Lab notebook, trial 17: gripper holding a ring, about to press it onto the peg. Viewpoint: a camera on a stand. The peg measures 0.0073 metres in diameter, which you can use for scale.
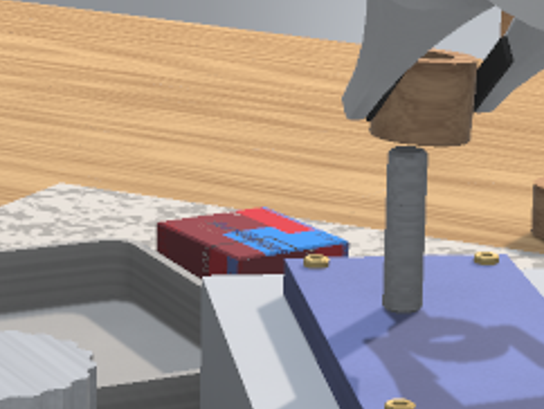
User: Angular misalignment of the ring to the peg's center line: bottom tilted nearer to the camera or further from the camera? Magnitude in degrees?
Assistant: nearer, 2.7°
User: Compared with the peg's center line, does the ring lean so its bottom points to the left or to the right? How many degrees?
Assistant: left, 2.9°
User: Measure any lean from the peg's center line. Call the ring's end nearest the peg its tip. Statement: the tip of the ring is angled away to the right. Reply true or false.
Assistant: false
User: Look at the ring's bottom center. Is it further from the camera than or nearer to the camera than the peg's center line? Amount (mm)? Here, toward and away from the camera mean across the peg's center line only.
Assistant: further, 2 mm
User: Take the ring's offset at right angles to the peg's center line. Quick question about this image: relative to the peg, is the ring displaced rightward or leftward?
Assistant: It's displaced rightward.
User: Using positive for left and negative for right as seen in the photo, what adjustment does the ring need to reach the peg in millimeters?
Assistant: +2 mm
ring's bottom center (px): (419, 137)
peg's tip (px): (408, 149)
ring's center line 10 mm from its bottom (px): (424, 82)
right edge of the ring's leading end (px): (470, 141)
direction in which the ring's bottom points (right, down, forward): [-0.09, 0.98, 0.20]
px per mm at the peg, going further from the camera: 1.3
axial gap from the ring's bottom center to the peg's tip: 2 mm
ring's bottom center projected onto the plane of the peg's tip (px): (419, 147)
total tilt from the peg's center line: 4.0°
